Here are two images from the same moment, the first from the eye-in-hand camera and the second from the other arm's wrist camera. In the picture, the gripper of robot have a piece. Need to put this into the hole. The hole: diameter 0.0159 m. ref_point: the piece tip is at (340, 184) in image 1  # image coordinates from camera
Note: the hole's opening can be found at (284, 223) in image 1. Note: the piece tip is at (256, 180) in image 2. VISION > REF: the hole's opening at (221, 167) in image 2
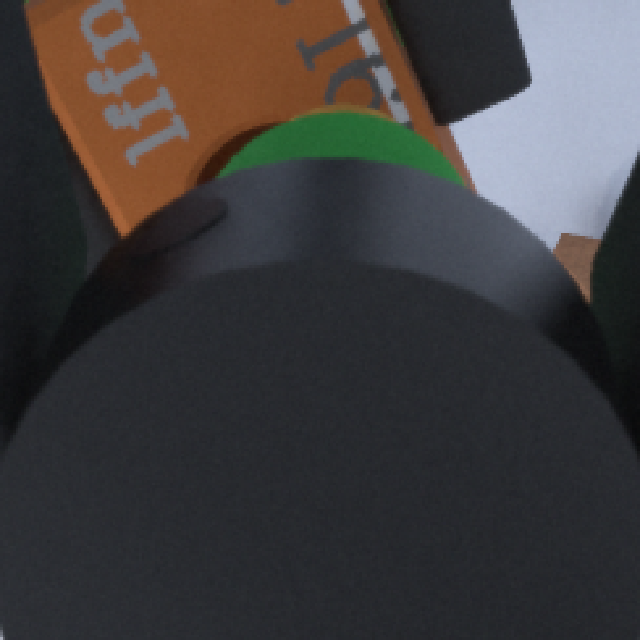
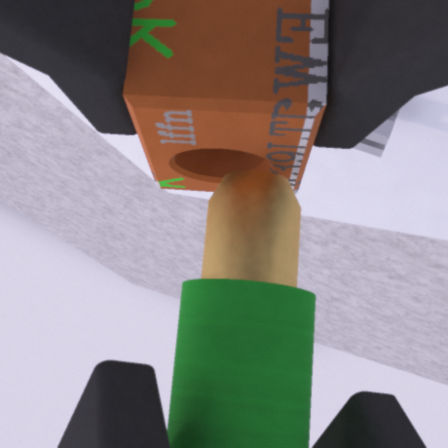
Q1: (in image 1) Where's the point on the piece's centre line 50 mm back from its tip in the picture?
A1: (323, 445)

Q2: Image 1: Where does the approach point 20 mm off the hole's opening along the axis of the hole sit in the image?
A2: (273, 304)

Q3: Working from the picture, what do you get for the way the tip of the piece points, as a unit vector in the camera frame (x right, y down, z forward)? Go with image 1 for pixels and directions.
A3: [0.11, -0.54, 0.83]

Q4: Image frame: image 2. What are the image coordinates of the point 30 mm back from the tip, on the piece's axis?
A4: (241, 372)

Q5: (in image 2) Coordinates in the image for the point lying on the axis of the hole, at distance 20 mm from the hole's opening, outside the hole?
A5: (212, 287)

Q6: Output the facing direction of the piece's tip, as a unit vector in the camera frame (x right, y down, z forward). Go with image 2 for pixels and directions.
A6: [0.11, -0.95, 0.28]

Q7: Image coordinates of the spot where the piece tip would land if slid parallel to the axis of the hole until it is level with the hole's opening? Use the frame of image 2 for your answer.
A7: (257, 166)

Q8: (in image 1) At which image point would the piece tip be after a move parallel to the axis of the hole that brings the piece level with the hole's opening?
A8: (341, 176)

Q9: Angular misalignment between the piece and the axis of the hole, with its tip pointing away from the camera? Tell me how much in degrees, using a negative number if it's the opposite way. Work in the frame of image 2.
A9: -0.6

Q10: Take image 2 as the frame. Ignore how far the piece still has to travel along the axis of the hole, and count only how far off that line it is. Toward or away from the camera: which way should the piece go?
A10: Away from the camera

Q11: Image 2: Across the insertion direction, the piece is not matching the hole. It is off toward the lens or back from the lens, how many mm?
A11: Toward the lens, 1.4 mm.

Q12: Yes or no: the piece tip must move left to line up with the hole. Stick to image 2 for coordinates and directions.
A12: Yes

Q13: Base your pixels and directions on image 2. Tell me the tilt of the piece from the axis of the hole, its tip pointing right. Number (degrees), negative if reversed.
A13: 0.9

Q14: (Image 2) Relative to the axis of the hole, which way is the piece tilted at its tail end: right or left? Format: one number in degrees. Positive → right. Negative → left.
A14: -0.9

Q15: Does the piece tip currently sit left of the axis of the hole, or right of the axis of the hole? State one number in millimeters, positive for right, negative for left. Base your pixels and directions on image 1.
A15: 4.3
